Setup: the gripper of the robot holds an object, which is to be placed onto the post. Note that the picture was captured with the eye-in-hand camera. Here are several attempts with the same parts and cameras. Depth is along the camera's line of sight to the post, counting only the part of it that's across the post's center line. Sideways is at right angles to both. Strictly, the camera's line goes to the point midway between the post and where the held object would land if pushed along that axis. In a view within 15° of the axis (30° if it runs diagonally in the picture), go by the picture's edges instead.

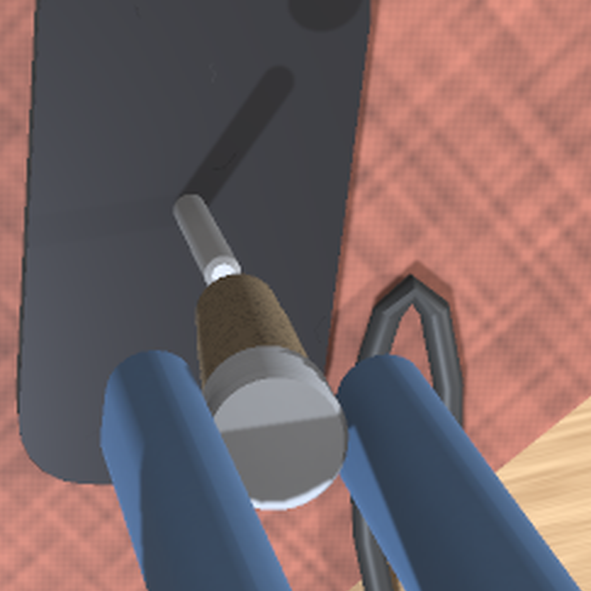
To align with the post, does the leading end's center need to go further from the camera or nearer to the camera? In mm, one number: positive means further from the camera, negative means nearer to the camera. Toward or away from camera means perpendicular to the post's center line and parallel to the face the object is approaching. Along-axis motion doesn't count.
+1.3

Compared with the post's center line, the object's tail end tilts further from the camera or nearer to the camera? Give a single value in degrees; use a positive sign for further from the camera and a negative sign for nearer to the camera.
-11.8

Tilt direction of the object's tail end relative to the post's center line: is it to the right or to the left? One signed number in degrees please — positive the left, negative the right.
+1.5

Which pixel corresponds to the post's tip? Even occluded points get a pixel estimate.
(223, 275)

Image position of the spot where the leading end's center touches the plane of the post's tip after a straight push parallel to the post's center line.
(214, 270)

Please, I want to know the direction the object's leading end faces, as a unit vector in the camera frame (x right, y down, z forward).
[0.12, -0.25, 0.96]

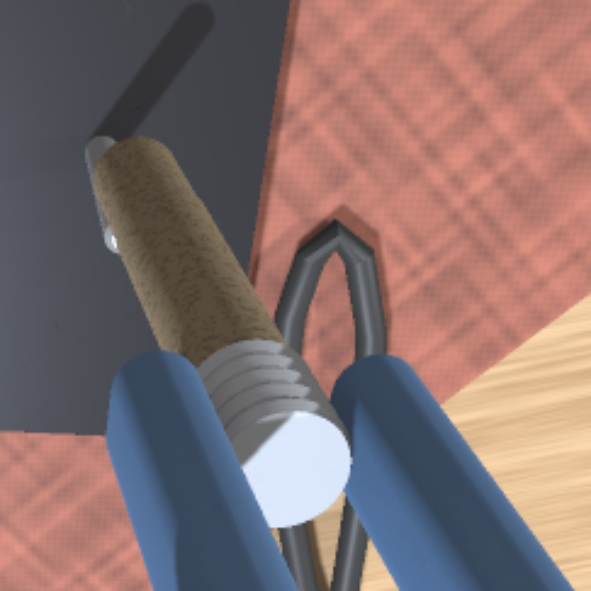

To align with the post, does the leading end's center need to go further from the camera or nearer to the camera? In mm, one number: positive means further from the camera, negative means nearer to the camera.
+10.7

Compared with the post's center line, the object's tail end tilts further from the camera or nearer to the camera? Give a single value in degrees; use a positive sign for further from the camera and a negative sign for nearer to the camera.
+1.7

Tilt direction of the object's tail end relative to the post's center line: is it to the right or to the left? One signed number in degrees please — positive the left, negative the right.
-3.8

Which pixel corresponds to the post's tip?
(124, 238)

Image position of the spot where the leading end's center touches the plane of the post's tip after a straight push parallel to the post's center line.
(128, 156)

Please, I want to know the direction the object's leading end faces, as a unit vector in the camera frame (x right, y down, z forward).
[-0.08, -0.50, 0.86]

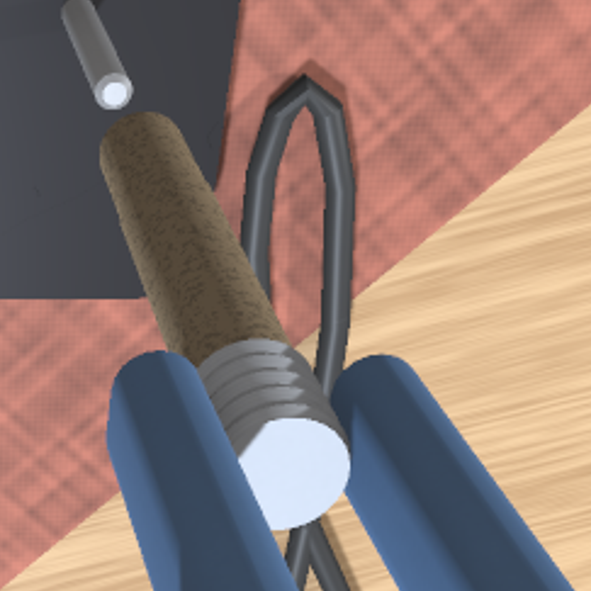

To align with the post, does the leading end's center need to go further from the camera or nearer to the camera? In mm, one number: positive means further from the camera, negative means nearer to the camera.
0.0

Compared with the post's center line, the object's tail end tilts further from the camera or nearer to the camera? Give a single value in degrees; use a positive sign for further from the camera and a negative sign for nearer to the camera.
-0.2

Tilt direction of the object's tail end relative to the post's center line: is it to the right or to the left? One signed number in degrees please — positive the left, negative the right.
+0.3

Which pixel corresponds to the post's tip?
(114, 93)

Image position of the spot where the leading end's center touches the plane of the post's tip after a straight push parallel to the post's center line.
(114, 93)

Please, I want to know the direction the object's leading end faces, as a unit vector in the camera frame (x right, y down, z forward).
[-0.07, -0.54, 0.84]

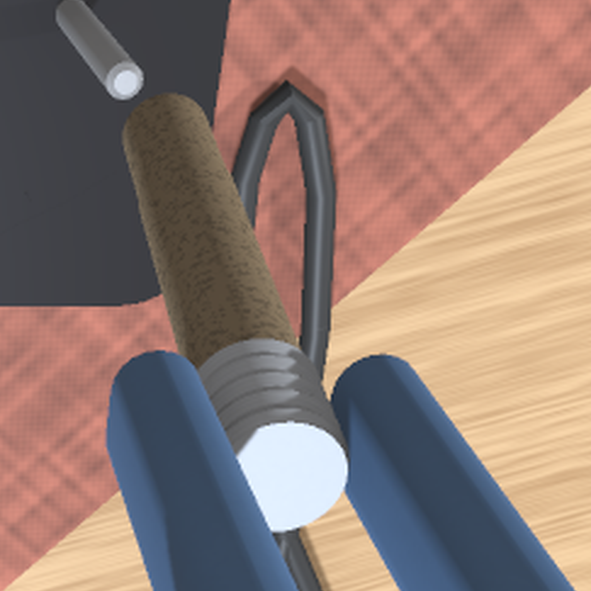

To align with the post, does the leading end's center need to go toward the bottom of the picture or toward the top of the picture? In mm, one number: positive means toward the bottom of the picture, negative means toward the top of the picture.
0.0

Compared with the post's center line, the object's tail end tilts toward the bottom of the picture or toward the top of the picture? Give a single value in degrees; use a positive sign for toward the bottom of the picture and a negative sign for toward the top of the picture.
+4.5

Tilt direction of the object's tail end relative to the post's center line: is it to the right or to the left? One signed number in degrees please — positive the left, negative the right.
+6.5

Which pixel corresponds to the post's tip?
(126, 82)

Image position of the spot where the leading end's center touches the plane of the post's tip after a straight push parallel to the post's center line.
(125, 83)

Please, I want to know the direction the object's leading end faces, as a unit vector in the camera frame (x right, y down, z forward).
[-0.03, -0.57, 0.82]

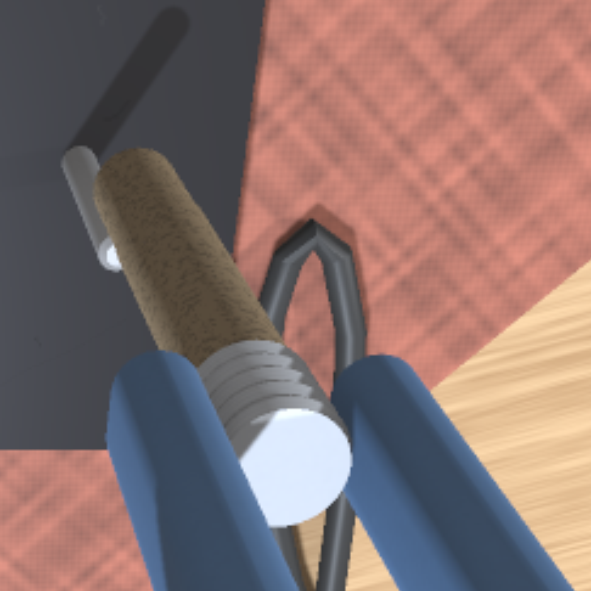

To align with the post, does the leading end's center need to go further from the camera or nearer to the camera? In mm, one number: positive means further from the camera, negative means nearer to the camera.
+8.2

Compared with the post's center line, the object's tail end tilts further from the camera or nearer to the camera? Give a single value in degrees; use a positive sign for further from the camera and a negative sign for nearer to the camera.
-1.1

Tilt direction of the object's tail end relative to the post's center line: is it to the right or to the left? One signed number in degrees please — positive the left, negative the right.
-0.5

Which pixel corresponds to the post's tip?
(118, 255)

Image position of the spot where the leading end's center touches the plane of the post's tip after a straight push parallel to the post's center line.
(131, 182)

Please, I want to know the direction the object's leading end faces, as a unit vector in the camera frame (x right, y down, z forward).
[-0.08, -0.48, 0.87]

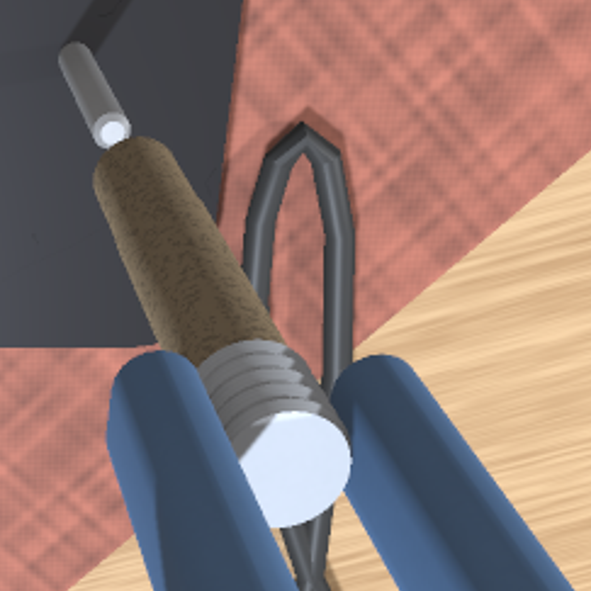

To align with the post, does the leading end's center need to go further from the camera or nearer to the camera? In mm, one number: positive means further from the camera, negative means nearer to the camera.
-0.1

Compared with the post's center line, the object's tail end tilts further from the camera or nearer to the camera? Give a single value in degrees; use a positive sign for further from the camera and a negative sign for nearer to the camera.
0.0

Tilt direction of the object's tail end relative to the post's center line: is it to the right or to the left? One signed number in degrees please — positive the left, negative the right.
0.0

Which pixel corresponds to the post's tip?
(112, 133)

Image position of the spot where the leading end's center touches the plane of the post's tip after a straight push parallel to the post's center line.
(113, 134)

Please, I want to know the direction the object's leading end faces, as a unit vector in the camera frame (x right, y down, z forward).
[-0.08, -0.50, 0.86]

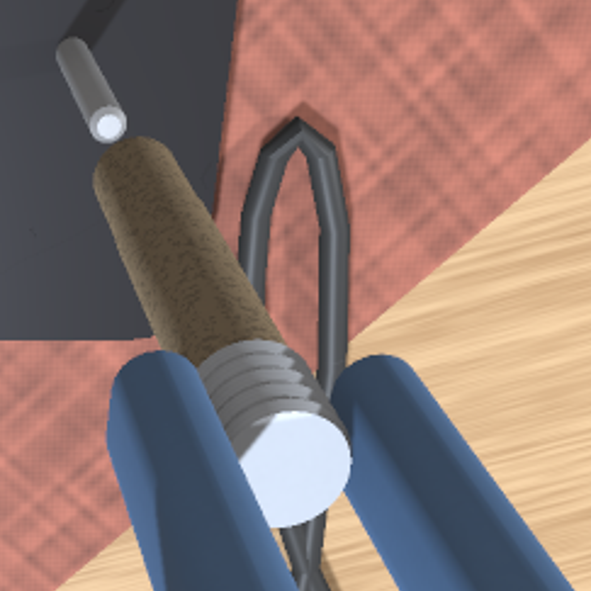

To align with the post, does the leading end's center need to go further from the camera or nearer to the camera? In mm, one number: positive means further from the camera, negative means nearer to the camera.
0.0

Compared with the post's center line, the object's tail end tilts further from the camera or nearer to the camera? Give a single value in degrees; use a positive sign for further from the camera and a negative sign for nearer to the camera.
0.0

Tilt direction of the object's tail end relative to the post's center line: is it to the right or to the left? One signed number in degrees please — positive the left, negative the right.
0.0

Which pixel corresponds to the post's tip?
(109, 126)

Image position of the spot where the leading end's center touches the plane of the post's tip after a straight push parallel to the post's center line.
(109, 126)

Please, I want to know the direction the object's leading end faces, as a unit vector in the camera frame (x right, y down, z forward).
[-0.08, -0.50, 0.86]
